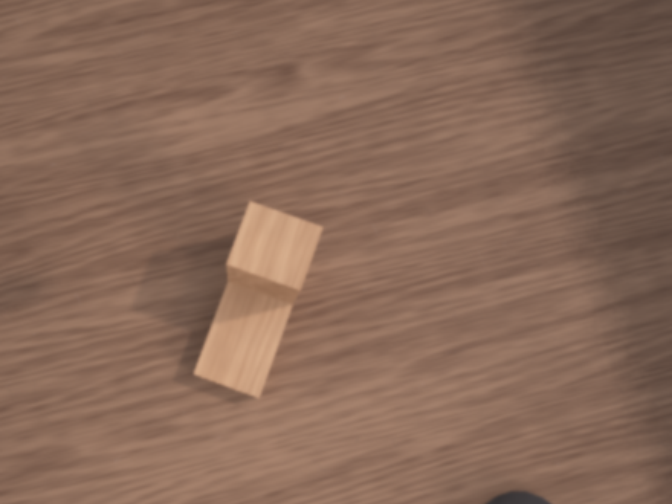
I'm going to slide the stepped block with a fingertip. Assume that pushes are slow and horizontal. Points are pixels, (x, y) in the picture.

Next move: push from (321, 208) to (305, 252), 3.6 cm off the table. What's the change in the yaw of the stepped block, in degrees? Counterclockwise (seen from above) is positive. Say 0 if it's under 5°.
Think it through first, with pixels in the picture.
In the picture, it goes mostly down.
The center of mass is at (263, 282). Projected to the push's height, it's at (264, 278).
The push's line passes right of the center of mass.
Pushing down, right of the center of mass, turns it clockwise.
Answer: -15
